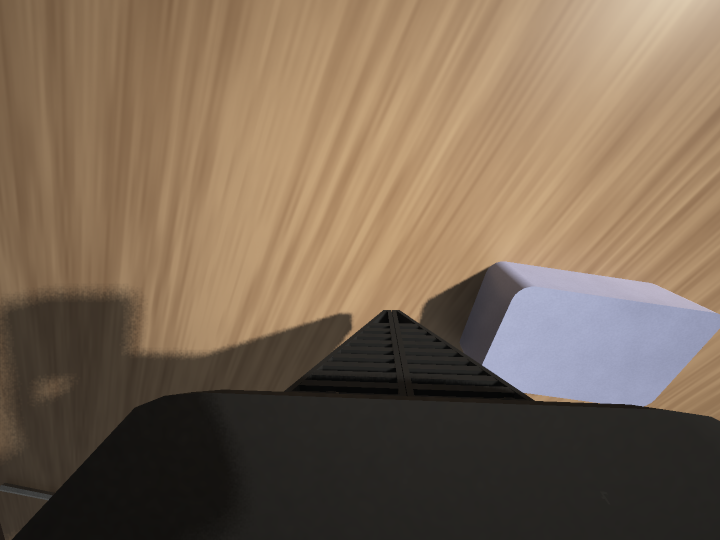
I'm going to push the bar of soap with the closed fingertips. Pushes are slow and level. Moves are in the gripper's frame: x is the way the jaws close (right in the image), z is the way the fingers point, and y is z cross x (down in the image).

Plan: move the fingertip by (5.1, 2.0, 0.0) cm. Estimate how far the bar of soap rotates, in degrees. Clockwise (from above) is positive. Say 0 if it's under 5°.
-10

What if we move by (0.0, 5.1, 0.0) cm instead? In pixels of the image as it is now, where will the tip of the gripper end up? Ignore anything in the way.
(386, 399)

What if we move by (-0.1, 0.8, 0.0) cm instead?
(389, 334)

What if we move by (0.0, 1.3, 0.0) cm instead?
(389, 342)
